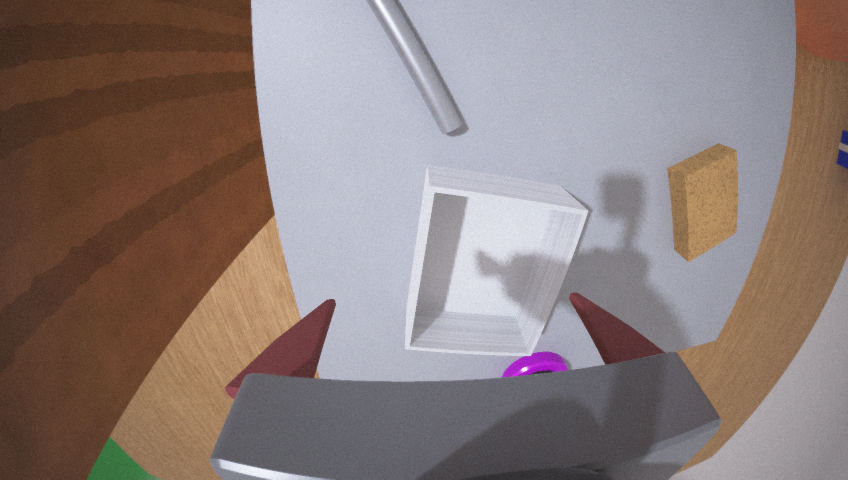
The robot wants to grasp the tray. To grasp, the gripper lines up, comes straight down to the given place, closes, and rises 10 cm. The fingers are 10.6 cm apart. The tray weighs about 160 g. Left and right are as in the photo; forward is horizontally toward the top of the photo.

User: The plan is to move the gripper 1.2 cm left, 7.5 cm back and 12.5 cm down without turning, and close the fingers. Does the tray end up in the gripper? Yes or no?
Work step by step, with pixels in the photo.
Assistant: Open fingertips: (363, 283) and (485, 281)
Their height above the table: 3.8 cm
Way in: clear.
The fingers overlap it by 2.2 cm from their tips.
Width at the pads: 0.4 cm
Once gripped, the pads press on it about 5° from head-on.
Weight: about 160 g
Center of mass: (483, 263), 6.2 cm horizontally from the middle of where it's gripped
The pads can hold that.
Answer: Yes

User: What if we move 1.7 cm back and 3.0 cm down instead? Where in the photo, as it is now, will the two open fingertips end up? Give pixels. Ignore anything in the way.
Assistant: (350, 293) and (543, 288)

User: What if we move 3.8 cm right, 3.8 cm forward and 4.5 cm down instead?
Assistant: (421, 186) and (610, 189)
